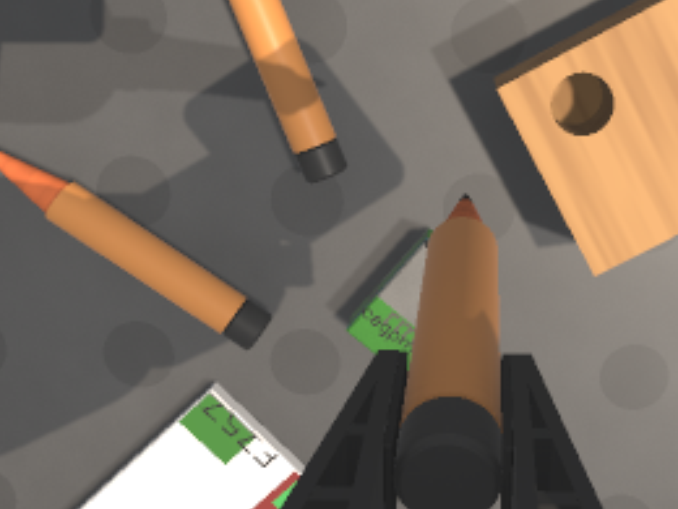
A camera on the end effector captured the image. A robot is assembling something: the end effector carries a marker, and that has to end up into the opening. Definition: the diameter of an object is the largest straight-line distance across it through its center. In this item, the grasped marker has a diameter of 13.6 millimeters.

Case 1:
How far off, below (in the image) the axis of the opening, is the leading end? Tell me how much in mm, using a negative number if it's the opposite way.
16
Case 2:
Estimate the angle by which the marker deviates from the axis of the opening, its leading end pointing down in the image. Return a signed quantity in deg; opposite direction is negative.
-8
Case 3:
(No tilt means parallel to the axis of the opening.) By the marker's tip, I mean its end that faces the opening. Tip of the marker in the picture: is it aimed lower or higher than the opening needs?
higher
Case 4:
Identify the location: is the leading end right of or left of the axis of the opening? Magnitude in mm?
left, 30 mm
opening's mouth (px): [582, 104]
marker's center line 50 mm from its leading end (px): [459, 296]
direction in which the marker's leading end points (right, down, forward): [0.00, -0.37, 0.93]
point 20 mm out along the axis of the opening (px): [591, 113]
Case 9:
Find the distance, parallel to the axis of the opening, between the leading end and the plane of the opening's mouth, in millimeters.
Hard to tell from nearly end-on: roughly 21 to 47 mm. A look from the side would help.
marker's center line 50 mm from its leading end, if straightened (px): [463, 256]
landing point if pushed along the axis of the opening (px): [467, 163]
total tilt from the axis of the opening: 8°
